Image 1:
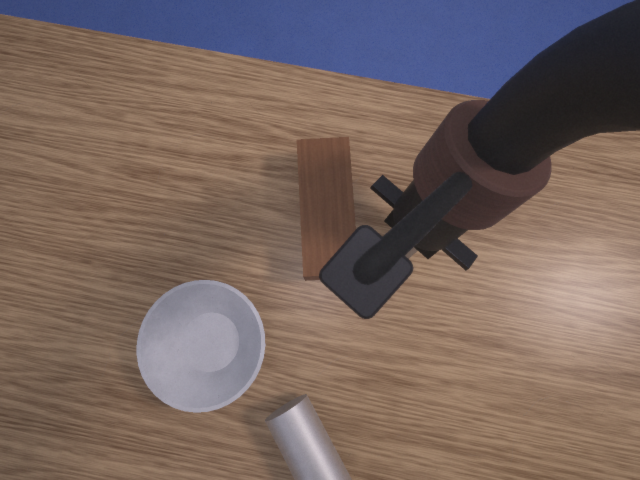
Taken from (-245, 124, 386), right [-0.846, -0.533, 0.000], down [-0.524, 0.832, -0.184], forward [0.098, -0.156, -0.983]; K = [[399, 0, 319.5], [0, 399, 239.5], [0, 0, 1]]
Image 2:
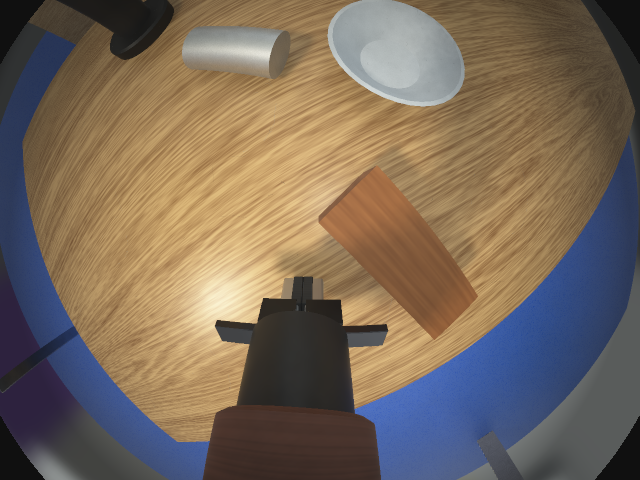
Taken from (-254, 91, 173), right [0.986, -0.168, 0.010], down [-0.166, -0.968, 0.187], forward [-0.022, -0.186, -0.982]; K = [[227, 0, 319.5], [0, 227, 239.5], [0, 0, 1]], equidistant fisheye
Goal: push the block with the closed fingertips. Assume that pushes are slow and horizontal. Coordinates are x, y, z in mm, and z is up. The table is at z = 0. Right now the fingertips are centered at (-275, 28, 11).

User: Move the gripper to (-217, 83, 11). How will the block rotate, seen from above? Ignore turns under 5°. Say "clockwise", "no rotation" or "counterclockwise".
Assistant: clockwise

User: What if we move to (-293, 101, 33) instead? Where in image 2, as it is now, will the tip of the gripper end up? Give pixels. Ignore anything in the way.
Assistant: (253, 192)

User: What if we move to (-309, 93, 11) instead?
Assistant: (242, 208)

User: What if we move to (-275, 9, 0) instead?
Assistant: (308, 299)

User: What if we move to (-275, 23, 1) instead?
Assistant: (305, 285)

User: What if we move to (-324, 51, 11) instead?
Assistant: (237, 265)
